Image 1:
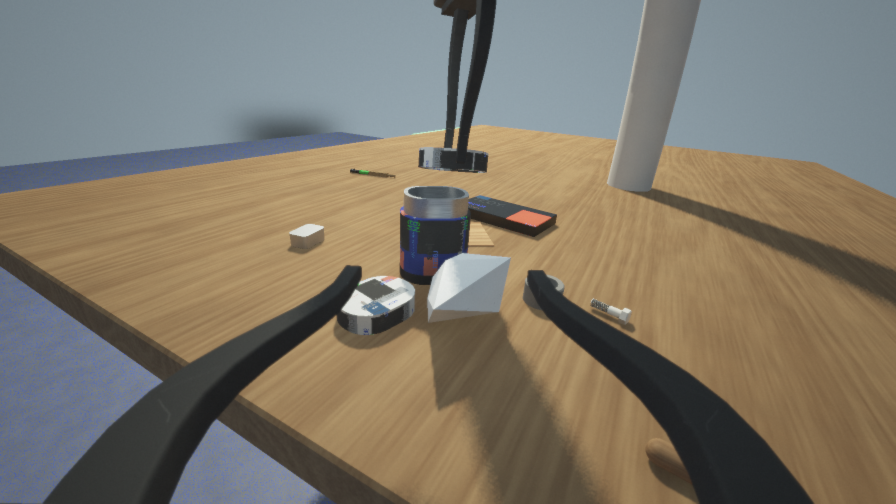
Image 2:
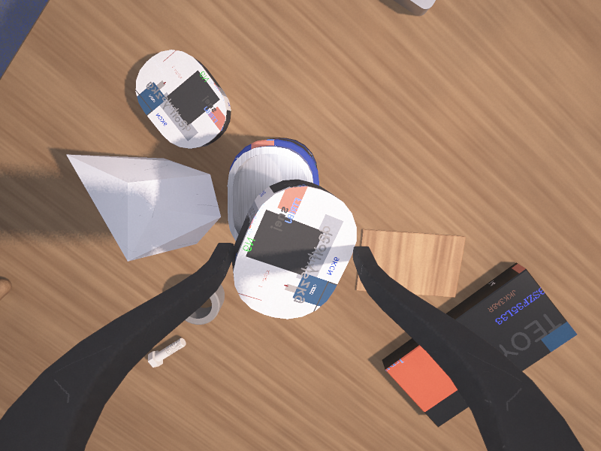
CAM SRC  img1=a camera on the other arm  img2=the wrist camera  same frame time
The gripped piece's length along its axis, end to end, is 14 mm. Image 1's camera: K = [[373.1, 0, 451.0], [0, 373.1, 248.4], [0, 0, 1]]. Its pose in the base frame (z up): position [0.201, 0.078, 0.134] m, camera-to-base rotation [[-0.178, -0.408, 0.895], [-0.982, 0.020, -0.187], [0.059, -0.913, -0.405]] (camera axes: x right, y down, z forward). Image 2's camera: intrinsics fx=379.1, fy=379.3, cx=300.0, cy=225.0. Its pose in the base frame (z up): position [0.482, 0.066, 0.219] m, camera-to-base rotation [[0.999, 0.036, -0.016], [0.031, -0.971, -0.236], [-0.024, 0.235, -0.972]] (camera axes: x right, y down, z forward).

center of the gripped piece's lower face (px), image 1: (452, 170)
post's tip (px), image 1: (436, 192)
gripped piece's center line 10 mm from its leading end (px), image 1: (453, 156)
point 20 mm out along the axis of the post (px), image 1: (437, 165)
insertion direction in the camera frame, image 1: [-0.06, 0.91, 0.40]
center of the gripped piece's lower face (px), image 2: (289, 243)
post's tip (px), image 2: (270, 203)
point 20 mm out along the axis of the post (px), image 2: (264, 213)
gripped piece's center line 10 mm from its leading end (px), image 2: (294, 252)
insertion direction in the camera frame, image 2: [0.02, -0.23, 0.97]
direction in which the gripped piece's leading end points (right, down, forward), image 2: [-0.22, -0.30, 0.93]
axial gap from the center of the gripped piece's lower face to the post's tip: 14.5 mm
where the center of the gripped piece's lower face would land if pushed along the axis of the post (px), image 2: (290, 233)
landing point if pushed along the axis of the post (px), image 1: (451, 189)
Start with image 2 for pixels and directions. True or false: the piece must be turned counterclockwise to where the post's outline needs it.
True
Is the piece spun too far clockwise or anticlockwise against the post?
clockwise
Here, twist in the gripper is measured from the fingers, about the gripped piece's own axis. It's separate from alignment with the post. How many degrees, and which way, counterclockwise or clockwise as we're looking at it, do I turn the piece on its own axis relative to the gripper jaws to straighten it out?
23.0 degrees counterclockwise
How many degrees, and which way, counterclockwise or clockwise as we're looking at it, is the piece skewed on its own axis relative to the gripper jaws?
23.0 degrees clockwise
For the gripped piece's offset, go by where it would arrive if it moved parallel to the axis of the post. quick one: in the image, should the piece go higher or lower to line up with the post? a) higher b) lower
a
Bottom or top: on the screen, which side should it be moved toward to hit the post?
top
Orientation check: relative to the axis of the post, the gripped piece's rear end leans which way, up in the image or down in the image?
down
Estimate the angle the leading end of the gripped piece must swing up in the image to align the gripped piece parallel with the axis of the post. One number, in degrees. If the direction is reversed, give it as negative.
-4.2
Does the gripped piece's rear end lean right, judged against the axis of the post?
yes
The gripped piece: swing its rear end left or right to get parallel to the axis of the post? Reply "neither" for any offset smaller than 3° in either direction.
left
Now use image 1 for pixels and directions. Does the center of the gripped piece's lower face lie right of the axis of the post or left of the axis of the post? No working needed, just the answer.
right
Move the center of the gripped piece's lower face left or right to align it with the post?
left
